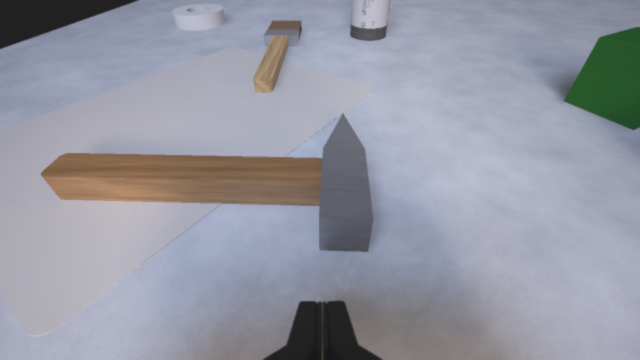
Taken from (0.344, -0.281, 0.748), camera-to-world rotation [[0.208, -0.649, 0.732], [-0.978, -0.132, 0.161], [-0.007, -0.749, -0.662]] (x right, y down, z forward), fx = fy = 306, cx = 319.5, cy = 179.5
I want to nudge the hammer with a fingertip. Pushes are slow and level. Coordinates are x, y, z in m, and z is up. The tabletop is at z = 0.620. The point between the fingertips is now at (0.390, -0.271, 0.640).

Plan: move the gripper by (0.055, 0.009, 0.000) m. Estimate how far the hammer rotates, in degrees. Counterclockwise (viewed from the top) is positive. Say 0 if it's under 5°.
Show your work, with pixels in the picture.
The push goes from (322, 323) to (326, 207).
In the picture, it goes mostly up.
The center of mass is at (327, 181). Projected to the push's height, it's at (327, 171).
The push's line passes through the center of mass.
Pushing up, through the center of mass, slides it with almost no turn.
Answer: 0
